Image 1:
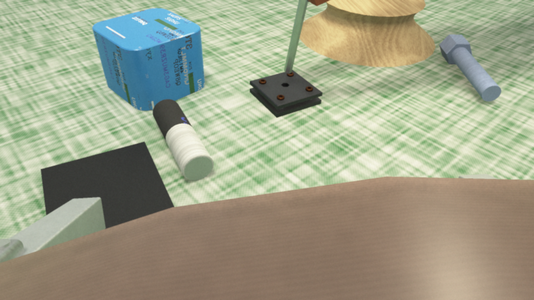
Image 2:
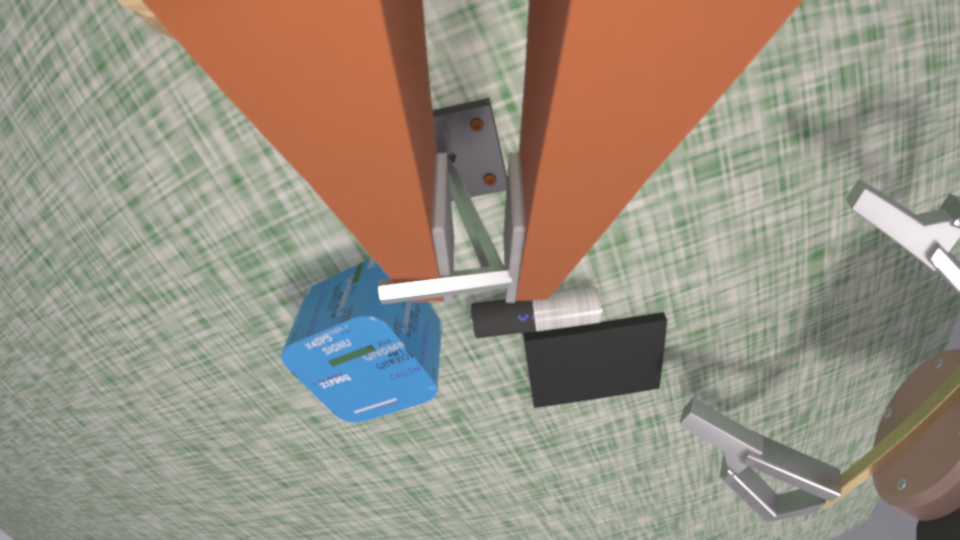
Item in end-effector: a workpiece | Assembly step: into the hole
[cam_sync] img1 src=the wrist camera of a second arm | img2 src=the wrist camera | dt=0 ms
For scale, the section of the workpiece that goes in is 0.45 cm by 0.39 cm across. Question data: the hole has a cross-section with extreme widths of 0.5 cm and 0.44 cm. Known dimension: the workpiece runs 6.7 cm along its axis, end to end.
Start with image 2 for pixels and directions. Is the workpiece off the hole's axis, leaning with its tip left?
Yes

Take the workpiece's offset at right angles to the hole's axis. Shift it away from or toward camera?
Away

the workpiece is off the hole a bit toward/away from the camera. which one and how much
toward, 1 mm

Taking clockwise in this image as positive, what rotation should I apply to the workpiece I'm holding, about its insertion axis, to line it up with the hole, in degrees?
-12°

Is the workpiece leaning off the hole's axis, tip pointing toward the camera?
No

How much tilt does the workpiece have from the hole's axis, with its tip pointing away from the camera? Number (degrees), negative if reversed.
4
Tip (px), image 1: (287, 71)
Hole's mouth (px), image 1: (285, 84)
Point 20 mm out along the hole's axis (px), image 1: (287, 52)
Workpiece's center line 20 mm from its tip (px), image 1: (294, 41)
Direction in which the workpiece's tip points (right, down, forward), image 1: [-0.14, 0.64, 0.75]
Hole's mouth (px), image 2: (448, 157)
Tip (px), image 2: (446, 164)
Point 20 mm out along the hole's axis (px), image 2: (445, 183)
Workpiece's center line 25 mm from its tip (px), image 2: (461, 196)
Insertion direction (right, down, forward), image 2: [-0.01, -0.57, 0.82]
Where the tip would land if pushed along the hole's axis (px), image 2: (447, 154)
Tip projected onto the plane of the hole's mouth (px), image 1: (286, 84)
